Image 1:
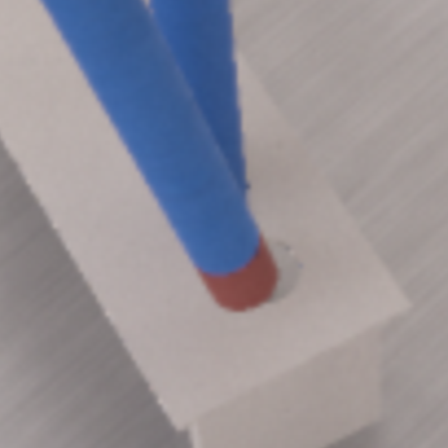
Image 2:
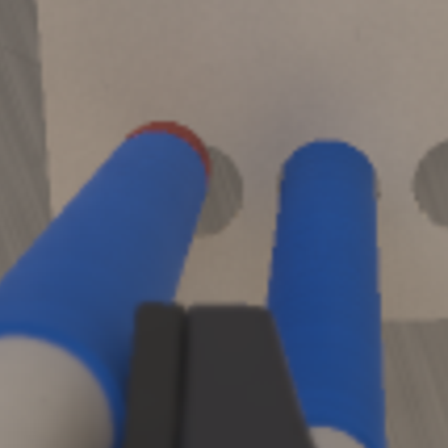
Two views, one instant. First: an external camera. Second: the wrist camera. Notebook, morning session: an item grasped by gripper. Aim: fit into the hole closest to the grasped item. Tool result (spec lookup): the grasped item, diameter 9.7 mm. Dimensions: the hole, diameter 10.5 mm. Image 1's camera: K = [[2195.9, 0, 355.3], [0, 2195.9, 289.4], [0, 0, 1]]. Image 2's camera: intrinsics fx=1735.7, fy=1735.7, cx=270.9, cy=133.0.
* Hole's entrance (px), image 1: (262, 270)
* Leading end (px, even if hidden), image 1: (244, 281)
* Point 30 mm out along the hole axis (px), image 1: (251, 152)
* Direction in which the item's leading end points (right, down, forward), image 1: [0.19, 0.43, 0.89]
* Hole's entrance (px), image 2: (193, 190)
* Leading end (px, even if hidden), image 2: (163, 168)
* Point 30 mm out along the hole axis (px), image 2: (162, 297)
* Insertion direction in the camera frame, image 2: [0.04, -0.28, 0.96]
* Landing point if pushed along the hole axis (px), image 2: (167, 156)
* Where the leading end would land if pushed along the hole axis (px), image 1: (246, 296)

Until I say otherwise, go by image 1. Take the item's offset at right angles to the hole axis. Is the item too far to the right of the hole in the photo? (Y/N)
N

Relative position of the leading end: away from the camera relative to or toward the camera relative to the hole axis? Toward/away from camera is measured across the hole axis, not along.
Toward

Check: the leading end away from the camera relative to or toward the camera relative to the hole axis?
Toward

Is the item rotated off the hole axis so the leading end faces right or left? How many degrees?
Right, 10.7 degrees

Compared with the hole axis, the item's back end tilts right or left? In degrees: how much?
Left, 10.7 degrees

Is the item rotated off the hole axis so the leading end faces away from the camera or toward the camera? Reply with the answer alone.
Away

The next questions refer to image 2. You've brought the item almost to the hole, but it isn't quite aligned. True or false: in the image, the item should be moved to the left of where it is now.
False

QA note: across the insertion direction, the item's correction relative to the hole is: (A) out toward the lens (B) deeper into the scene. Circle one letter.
B

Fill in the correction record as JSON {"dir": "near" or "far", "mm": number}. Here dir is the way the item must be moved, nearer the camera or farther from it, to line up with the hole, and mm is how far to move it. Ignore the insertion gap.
{"dir": "far", "mm": 3}
